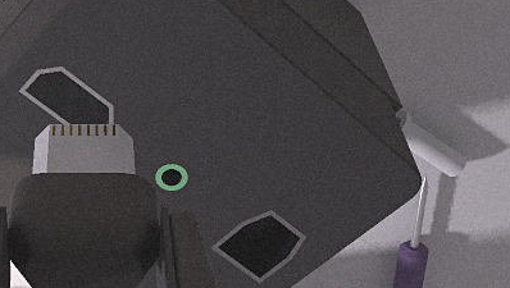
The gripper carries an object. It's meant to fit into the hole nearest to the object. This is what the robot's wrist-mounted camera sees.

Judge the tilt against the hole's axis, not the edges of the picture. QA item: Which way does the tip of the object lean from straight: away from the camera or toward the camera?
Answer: The tip leans 3° toward the camera.
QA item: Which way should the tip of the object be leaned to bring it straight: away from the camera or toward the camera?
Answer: The tip should be leaned 3° away from the camera.
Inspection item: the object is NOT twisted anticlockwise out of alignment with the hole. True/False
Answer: False
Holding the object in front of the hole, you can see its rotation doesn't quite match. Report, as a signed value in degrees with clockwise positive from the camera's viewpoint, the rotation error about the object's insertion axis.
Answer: -39 degrees
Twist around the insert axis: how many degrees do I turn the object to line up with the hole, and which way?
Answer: 39°, clockwise
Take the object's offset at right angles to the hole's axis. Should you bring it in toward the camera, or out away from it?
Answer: Out away from it
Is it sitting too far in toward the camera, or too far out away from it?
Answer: Too far in toward the camera
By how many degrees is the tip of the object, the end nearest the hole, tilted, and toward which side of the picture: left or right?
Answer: 5° to the left
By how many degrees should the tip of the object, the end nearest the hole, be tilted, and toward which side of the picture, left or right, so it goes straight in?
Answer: 5° to the right
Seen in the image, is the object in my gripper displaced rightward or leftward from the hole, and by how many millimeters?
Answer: Rightward, 4 mm
